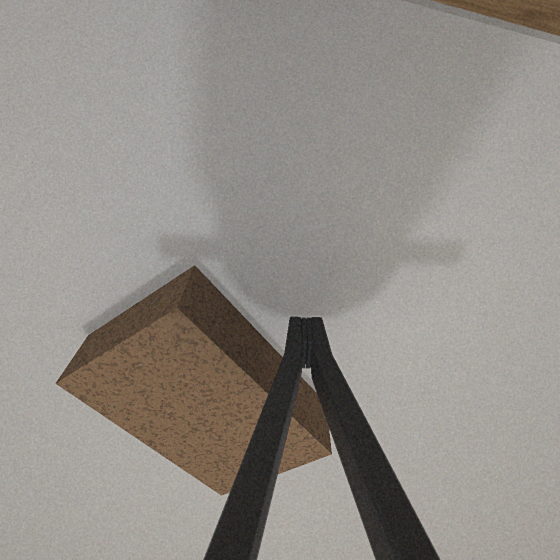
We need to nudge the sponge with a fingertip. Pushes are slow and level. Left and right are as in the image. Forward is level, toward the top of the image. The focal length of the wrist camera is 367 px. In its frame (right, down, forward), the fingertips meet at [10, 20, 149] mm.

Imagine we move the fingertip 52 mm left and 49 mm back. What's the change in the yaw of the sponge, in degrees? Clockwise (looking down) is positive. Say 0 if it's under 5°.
0
